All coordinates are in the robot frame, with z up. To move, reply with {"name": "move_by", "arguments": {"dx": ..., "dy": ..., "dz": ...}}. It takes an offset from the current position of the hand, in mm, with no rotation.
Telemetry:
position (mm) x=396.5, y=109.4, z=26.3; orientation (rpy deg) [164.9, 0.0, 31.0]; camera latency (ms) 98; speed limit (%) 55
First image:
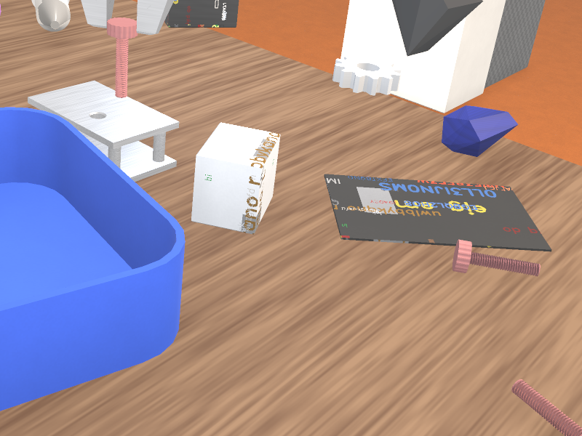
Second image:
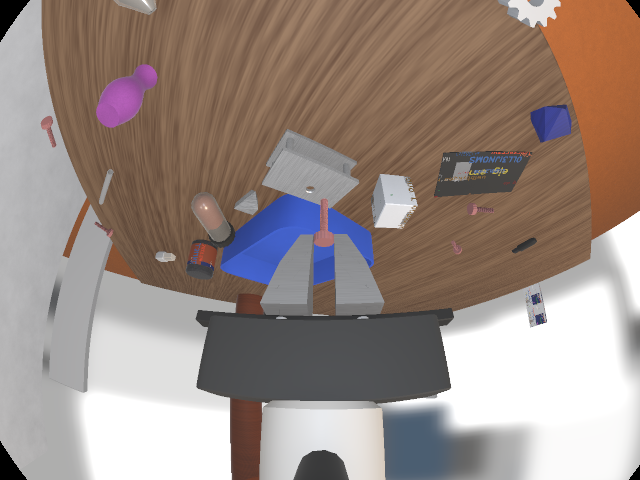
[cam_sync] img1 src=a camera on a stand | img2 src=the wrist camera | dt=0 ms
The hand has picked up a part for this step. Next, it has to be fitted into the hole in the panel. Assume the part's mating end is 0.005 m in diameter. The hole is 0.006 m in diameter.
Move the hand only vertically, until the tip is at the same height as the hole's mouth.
{"name": "move_by", "arguments": {"dx": 0.0, "dy": 0.0, "dz": -10.0}}
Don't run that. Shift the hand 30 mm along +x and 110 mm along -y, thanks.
{"name": "move_by", "arguments": {"dx": 30.0, "dy": -110.0, "dz": 0.0}}
